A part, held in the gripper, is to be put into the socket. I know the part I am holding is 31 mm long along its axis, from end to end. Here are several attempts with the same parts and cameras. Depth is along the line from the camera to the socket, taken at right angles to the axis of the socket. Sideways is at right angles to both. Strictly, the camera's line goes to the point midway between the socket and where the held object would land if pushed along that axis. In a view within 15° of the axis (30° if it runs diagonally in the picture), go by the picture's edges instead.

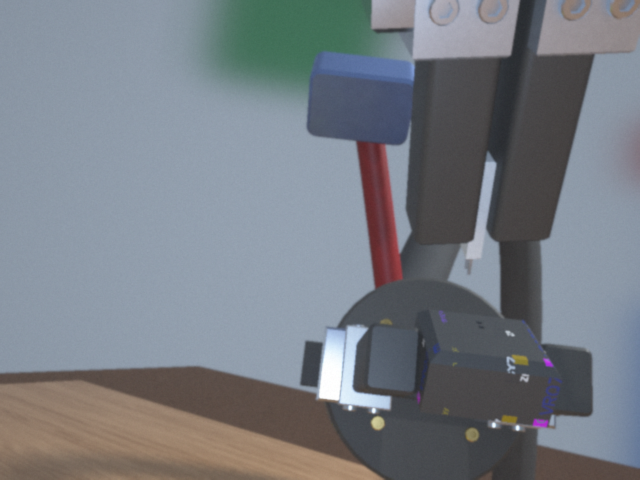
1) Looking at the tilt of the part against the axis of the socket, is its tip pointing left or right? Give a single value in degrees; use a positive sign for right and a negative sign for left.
2
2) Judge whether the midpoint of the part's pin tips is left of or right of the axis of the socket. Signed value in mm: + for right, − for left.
-5.9

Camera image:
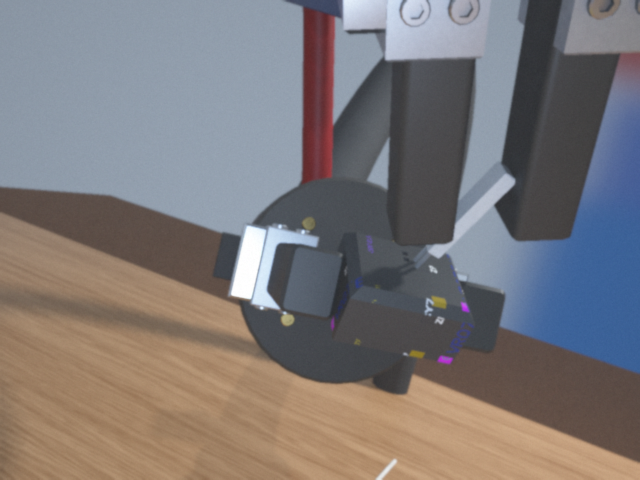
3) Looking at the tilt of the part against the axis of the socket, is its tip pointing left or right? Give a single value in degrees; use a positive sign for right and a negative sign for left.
-17
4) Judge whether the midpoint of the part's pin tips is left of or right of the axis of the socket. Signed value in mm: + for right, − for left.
3.0
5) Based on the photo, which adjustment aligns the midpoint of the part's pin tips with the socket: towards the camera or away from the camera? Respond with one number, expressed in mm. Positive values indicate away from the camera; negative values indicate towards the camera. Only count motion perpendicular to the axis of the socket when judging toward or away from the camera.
1.8

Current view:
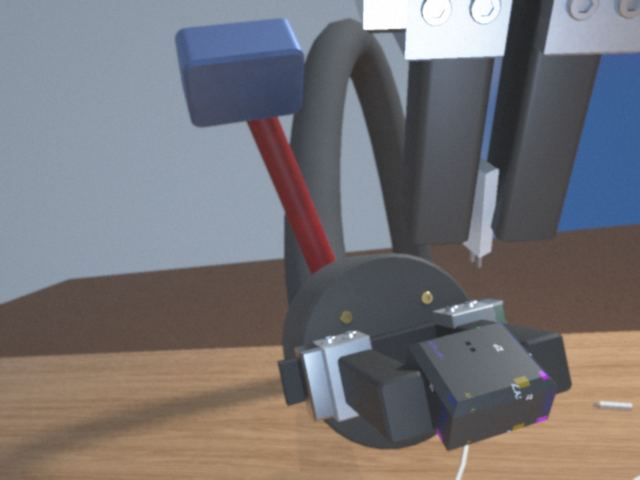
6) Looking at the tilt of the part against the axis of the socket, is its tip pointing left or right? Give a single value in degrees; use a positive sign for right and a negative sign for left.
3
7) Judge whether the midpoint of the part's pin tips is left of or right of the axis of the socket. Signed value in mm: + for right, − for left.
-2.1
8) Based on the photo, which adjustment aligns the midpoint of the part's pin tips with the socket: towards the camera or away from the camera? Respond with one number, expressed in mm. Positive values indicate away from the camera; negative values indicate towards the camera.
-2.8

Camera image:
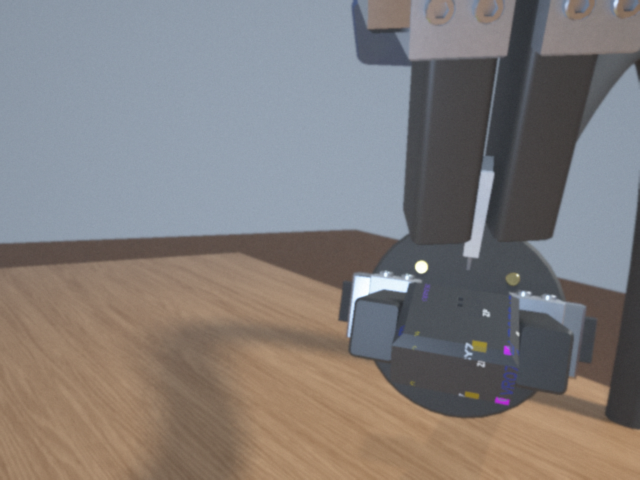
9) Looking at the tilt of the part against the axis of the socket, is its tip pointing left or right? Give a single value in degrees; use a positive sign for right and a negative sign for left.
-2
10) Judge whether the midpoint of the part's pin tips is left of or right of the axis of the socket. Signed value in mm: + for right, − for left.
0.9
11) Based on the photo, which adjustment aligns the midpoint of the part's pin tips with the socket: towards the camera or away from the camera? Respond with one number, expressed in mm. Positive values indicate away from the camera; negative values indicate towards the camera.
0.7

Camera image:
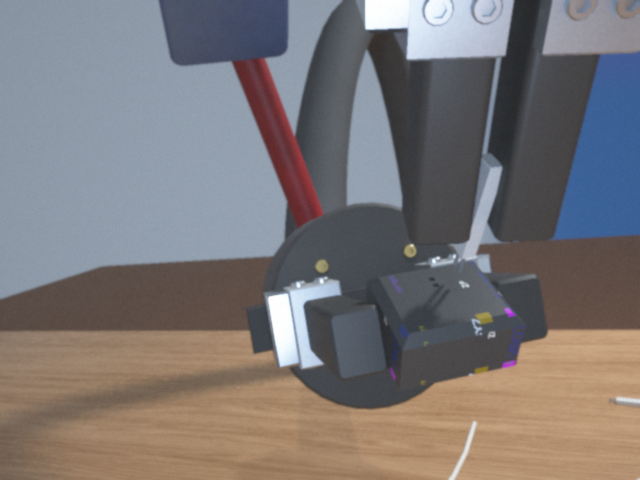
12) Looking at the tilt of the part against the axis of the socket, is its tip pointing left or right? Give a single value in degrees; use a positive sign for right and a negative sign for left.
-7
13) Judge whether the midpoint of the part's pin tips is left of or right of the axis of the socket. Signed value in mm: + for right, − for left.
5.3
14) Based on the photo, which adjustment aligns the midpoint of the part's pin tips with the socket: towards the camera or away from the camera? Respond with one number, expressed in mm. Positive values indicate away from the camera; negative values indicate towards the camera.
-3.1

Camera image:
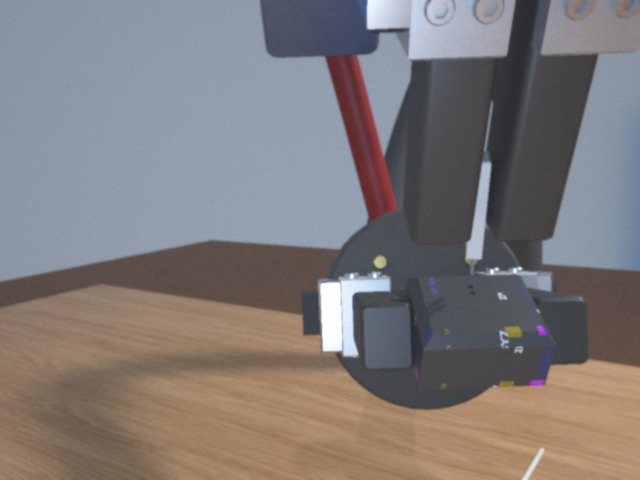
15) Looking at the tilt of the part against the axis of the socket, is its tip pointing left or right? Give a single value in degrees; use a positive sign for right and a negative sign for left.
3
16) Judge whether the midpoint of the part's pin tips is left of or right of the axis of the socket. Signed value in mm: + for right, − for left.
-0.7
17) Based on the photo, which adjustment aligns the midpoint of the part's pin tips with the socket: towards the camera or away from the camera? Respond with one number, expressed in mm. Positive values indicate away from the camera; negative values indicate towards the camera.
-1.0

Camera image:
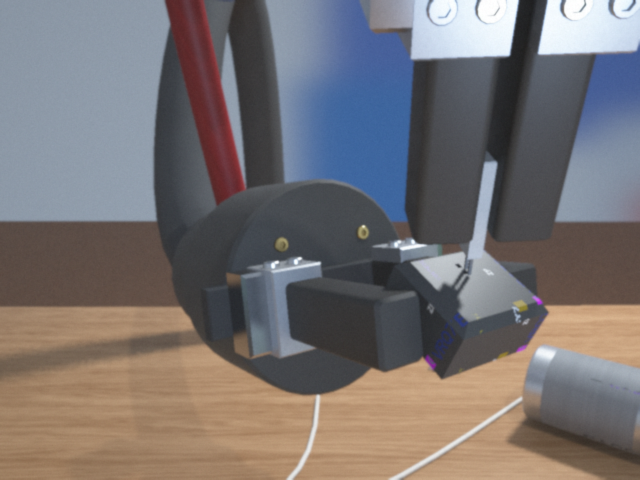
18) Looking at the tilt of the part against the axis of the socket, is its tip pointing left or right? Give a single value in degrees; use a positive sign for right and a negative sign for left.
14
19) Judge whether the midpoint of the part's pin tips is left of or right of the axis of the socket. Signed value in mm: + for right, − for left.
1.5
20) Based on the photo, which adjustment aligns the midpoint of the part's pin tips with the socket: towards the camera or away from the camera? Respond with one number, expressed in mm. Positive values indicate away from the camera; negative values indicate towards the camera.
0.3

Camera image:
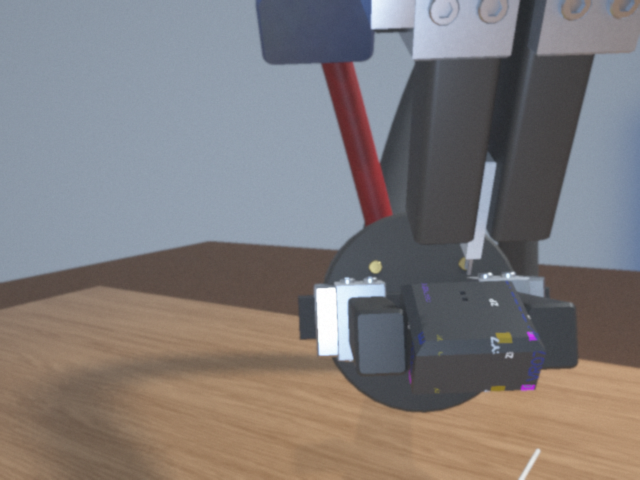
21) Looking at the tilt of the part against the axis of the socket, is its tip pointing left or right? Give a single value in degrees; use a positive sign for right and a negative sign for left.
0
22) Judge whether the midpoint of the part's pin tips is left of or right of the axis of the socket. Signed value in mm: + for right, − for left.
0.0
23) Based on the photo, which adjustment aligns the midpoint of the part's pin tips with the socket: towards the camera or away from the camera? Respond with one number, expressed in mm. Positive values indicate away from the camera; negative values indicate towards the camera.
0.0
